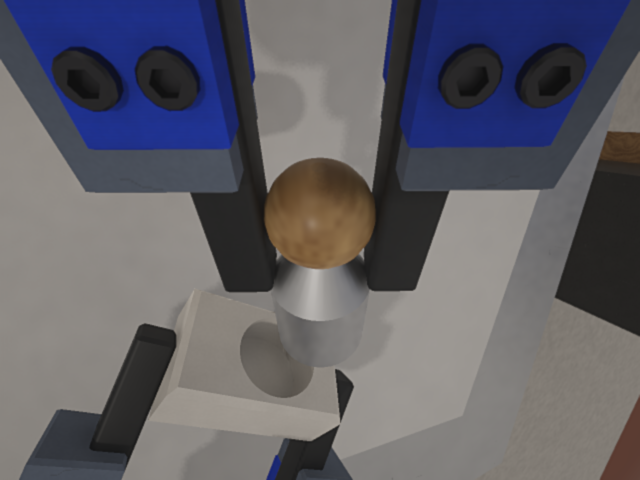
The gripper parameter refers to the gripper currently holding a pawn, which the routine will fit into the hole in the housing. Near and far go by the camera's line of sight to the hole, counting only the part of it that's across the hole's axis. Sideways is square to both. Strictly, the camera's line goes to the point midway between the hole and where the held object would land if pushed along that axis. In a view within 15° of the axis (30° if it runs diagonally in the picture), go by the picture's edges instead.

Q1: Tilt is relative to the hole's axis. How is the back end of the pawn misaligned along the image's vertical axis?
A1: Tilted up
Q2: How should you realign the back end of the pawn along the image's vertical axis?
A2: Tilt it down
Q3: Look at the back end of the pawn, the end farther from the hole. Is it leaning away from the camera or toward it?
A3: Toward it
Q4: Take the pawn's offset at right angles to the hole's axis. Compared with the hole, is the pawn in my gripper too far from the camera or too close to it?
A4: It's too far from the camera.
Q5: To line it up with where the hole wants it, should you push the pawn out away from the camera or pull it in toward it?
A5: Pull in
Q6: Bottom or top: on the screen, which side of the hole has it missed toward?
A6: bottom
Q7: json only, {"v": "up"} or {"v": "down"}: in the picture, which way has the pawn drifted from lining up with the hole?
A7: {"v": "down"}
